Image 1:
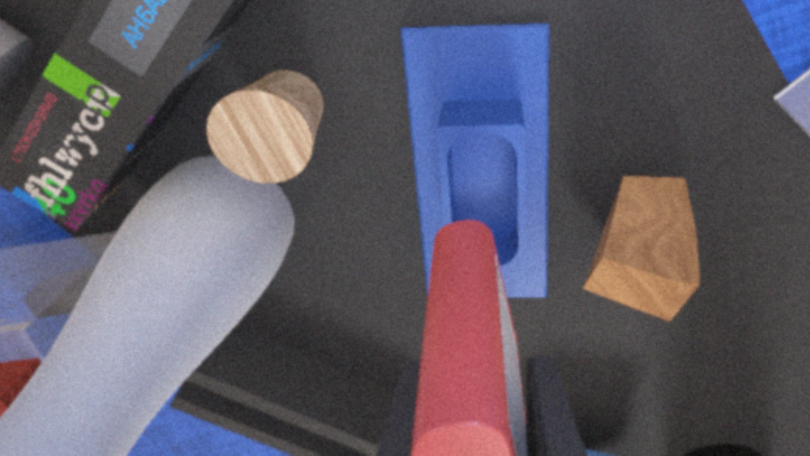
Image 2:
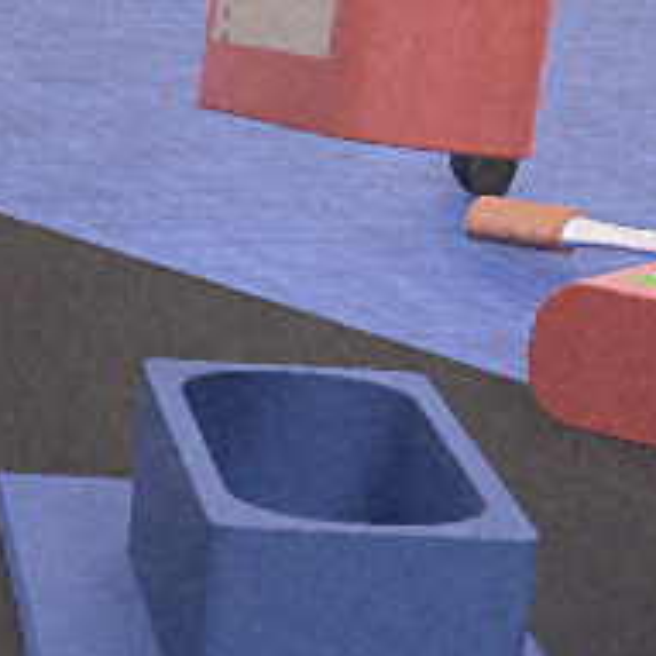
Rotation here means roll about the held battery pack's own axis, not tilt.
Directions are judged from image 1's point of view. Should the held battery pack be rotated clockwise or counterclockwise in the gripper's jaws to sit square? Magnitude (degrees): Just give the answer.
clockwise, 11°
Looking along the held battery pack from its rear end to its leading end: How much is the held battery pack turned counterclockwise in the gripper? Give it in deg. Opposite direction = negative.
11
